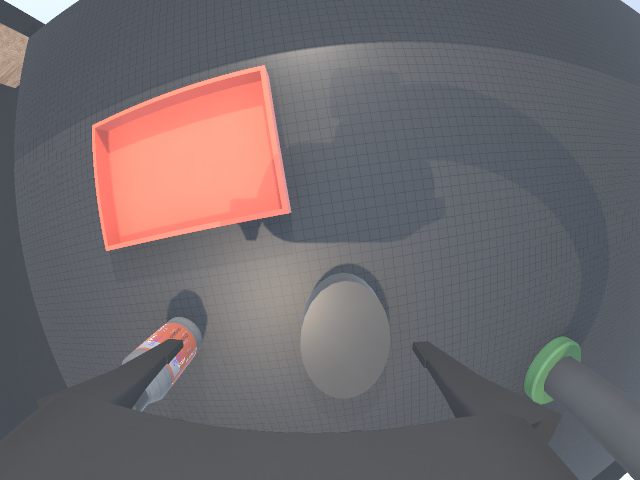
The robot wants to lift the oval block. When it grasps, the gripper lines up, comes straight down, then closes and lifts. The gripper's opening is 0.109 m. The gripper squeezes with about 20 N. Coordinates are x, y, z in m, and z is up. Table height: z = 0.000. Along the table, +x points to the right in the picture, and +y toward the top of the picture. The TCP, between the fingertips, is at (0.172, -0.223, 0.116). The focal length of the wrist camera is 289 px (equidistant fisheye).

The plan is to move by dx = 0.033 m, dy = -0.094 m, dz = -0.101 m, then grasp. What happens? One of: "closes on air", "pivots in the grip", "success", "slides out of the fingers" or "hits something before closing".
slides out of the fingers
